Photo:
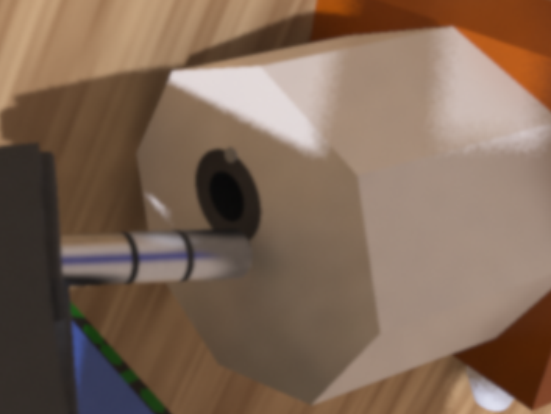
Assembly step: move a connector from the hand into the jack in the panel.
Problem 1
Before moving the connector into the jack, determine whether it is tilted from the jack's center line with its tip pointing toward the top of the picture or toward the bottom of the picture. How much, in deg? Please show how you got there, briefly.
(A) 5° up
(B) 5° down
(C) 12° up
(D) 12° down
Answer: Tip at [241, 253]
20 mm back along its center line: [100, 258]
If it were straight, that would be at [107, 291]
The difference has a component of 33.7 px toward the top of the picture
At about 8.51 px/mm, that's 33.7 / 8.51 = 4.0 mm
Its back end leans asin(4.0 / 20) = 12° that way, so its tip points toward the bottom of the picture
Final answer: D

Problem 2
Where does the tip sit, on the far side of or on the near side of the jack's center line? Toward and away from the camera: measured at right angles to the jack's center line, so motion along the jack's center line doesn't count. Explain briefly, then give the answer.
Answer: Tip at [241, 253], jack at [226, 196]
Gap along the axis ≈ 2.2 mm
Pushed straight in, it lands at [255, 249]
Its miss has a component of 10.0 px to the near side
Scale that way ≈ 4.76 px/mm
Offset = 10.0 / 4.76 = 2.1 mm
Final answer: Near side

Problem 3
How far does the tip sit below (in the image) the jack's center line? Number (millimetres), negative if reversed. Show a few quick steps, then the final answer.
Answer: Tip at [241, 253], jack at [226, 196]
Gap along the axis ≈ 2.2 mm
Pushed straight in, it lands at [255, 249]
Its miss has a component of 58.8 px toward the bottom of the picture
Scale that way ≈ 7.87 px/mm
Offset = 58.8 / 7.87 = 7.5 mm
Final answer: 7.5
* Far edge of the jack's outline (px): [211, 201]
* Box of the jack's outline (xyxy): [209, 170, 244, 221]
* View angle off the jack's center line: 54°
